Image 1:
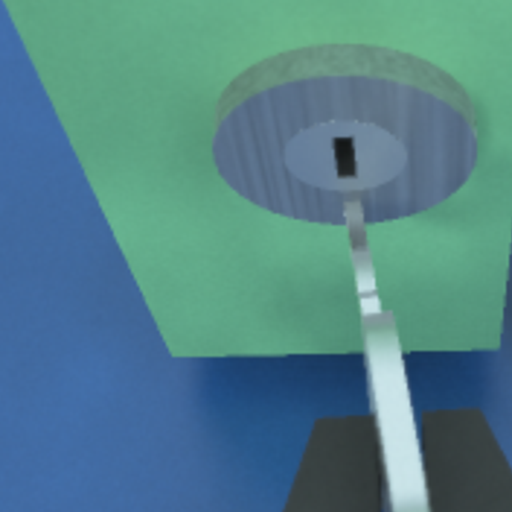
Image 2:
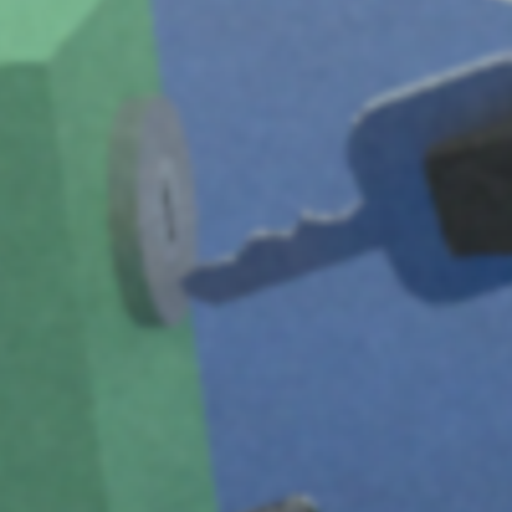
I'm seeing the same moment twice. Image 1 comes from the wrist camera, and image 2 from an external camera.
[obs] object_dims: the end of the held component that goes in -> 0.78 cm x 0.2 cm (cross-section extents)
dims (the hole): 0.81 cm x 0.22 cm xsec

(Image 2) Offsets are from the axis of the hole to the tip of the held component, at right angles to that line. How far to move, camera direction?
3 mm toward the camera.
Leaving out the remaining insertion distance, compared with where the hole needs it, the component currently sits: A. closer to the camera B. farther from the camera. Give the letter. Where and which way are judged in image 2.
B
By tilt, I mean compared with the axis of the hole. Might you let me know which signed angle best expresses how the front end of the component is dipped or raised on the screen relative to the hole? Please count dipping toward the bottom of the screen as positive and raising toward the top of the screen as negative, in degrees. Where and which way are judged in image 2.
+17°
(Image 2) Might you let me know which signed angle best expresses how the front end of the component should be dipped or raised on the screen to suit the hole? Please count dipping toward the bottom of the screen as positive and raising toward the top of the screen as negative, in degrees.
-17°
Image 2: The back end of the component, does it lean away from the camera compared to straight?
Yes
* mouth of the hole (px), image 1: (345, 157)
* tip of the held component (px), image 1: (352, 208)
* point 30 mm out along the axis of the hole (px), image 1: (343, 409)
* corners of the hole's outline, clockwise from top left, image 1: (332, 136), (352, 136), (357, 177), (337, 177)
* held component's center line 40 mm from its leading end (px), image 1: (400, 490)
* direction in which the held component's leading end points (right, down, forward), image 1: [-0.12, -0.75, 0.65]
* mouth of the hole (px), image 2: (167, 210)
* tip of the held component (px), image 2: (182, 284)
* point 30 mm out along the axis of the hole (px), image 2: (405, 198)
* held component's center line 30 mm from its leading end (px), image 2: (407, 204)
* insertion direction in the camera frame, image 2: [-0.91, 0.06, 0.41]
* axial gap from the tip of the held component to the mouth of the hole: 1 mm
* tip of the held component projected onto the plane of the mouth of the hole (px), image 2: (178, 285)
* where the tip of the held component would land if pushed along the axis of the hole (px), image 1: (352, 204)
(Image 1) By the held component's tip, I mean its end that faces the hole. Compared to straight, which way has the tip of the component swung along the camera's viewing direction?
Away from the camera
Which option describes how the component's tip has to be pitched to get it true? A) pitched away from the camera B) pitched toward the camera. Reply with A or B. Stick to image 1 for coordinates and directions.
B
